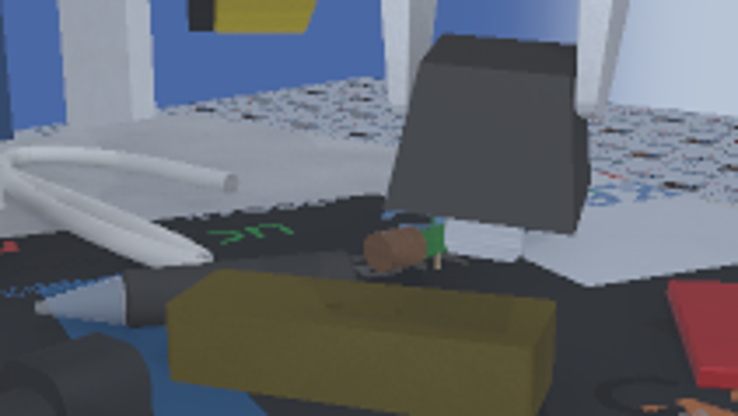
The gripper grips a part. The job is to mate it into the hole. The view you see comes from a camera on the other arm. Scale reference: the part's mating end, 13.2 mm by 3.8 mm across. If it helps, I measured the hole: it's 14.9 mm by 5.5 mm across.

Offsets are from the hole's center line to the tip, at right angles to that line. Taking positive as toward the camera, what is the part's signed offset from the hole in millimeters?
+13.2 mm

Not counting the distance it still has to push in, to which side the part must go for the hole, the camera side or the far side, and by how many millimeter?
To the far side, 13.2 mm.

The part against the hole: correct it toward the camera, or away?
away

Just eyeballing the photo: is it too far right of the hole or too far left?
It's too far right.

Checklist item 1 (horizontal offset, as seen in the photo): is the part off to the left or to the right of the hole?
Right

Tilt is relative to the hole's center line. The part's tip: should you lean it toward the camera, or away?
toward

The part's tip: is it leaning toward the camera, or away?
away

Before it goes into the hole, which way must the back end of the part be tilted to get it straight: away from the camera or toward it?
The back end must be tilted 11° away from the camera.

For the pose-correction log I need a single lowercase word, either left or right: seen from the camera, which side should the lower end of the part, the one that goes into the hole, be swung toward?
right

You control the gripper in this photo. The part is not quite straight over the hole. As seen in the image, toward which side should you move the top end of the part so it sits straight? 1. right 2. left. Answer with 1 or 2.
2
